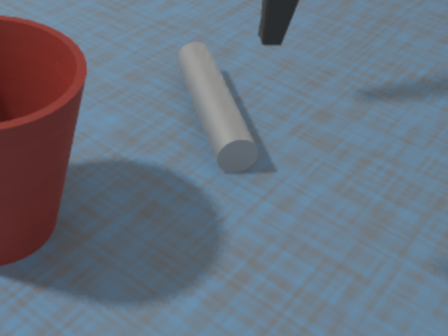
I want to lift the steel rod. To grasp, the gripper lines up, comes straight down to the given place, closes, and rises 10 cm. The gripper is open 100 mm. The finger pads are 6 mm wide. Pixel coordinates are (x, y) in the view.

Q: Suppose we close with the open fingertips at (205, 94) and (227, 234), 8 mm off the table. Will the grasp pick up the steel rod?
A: No
